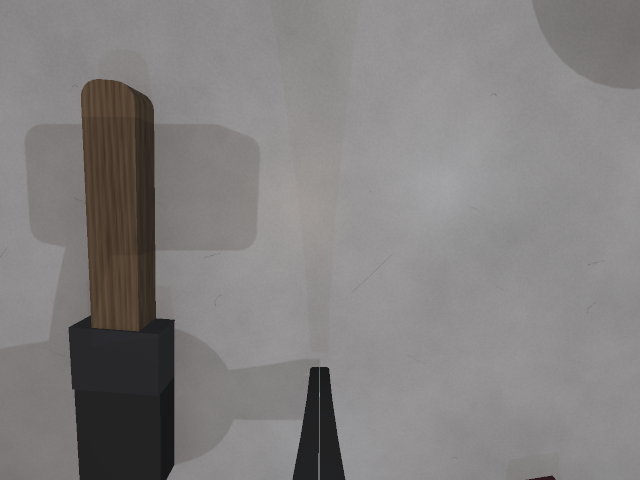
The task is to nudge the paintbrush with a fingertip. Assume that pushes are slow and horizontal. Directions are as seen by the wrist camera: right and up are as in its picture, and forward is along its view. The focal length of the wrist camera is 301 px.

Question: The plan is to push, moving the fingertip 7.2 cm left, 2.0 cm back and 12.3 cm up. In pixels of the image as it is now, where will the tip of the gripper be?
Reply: [108, 39]

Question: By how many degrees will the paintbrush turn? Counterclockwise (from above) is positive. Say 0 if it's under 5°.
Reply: 0

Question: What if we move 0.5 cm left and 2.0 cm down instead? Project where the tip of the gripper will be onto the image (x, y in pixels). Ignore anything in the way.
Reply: [307, 421]

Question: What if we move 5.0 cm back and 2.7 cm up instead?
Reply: [319, 352]
